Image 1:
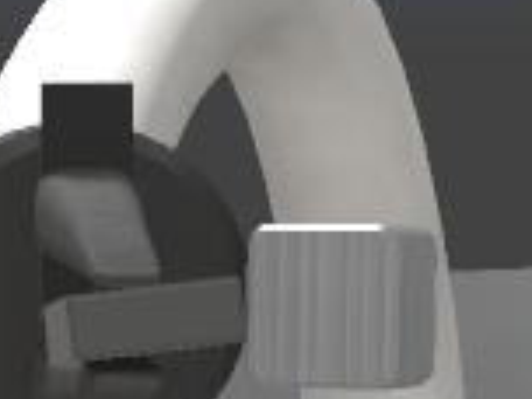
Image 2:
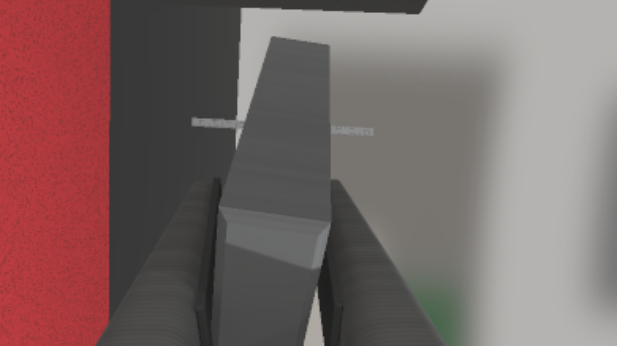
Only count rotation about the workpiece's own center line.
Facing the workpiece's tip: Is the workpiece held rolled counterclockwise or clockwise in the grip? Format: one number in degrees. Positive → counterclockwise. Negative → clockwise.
7.0

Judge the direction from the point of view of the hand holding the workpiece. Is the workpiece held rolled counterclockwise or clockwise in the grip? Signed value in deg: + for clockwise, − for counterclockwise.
7.0

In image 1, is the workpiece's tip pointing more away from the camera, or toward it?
Toward
